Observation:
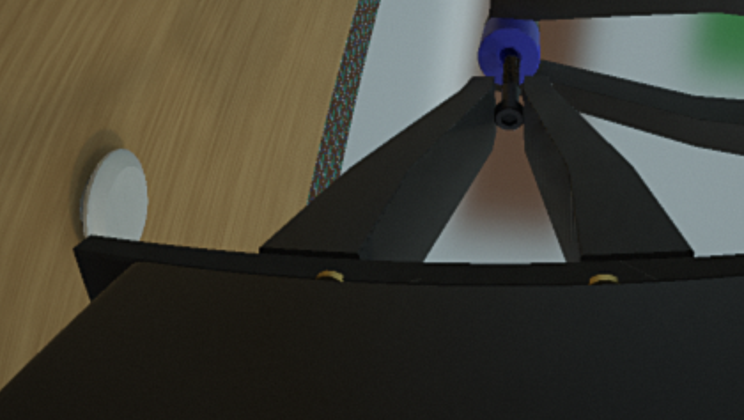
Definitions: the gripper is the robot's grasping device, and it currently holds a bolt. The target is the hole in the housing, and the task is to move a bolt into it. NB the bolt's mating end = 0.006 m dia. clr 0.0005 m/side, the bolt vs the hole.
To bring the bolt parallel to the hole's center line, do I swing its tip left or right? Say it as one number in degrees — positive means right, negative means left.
2
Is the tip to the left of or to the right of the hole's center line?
right
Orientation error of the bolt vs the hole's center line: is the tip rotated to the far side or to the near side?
near side
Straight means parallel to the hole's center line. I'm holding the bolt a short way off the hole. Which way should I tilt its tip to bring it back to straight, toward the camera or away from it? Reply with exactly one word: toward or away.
away
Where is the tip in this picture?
(512, 61)
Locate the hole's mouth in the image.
(508, 57)
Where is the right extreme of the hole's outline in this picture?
(518, 58)
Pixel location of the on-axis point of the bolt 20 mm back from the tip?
(510, 95)
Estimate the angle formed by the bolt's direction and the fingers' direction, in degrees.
20
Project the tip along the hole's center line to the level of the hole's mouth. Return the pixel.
(512, 59)
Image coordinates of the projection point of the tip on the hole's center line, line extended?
(508, 60)
